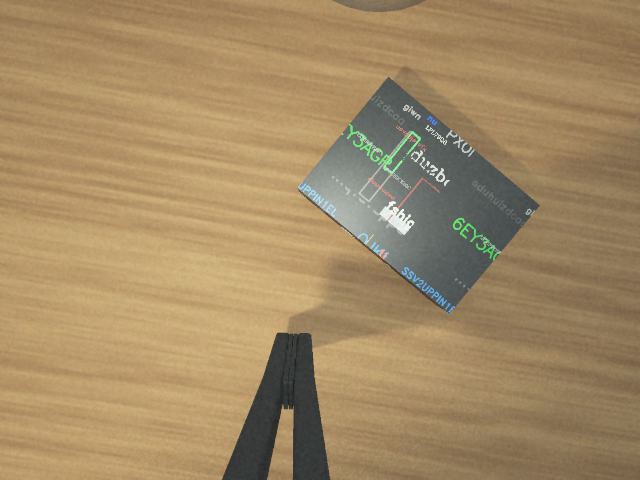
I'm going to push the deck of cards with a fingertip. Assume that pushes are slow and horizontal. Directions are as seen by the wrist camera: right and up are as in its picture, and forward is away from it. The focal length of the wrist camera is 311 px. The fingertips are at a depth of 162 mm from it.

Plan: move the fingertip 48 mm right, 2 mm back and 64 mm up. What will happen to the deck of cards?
It slides along with almost no turn.

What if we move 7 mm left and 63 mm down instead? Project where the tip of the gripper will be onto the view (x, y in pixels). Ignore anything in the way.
[279, 466]

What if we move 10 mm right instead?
[312, 344]
